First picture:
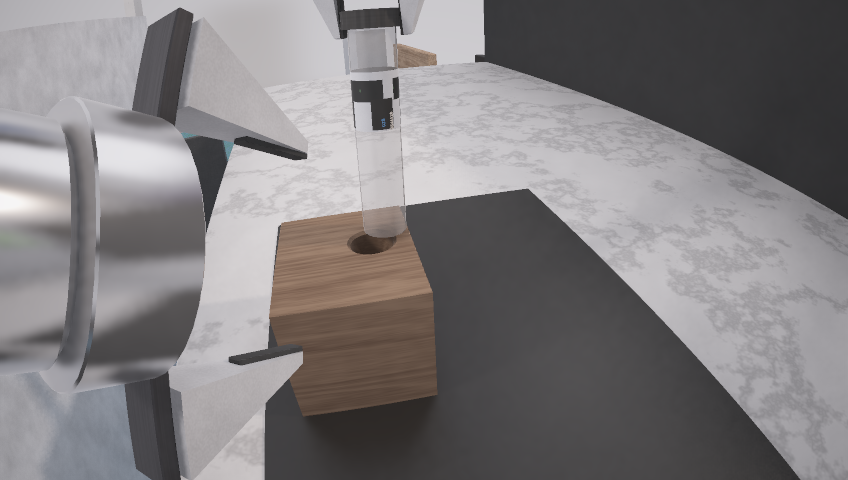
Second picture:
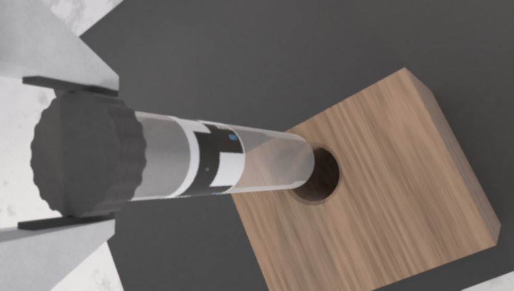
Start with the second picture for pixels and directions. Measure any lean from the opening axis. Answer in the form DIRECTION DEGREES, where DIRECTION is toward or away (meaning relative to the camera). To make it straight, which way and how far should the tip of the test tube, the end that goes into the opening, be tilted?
away 2
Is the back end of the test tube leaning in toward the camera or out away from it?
away
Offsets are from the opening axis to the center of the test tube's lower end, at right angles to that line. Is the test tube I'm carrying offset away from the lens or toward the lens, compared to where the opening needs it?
It's offset away from the lens.
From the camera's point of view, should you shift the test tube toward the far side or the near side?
The near side
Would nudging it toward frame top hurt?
Yes
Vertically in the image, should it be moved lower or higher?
Lower
